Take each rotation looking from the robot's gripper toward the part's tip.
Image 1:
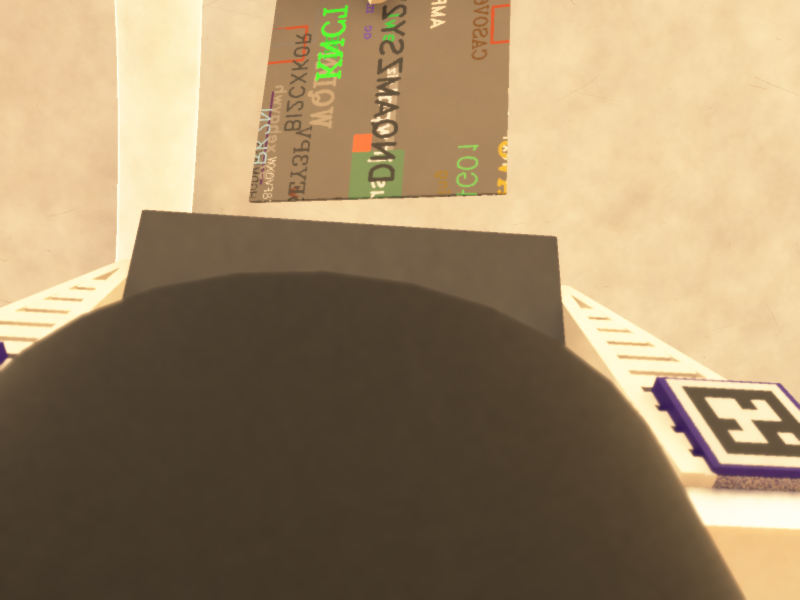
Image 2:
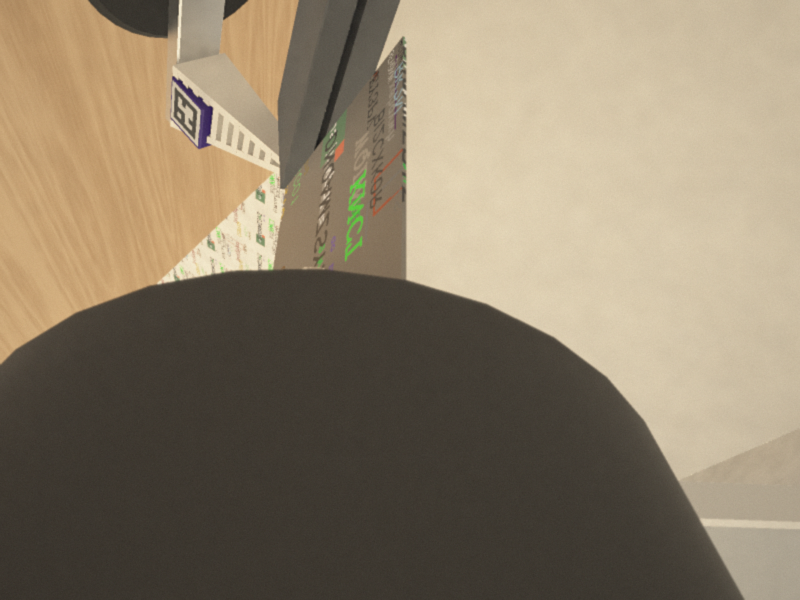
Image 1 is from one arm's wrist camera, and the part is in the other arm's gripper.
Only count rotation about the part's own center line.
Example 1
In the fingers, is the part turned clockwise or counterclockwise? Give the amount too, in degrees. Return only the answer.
30 degrees clockwise
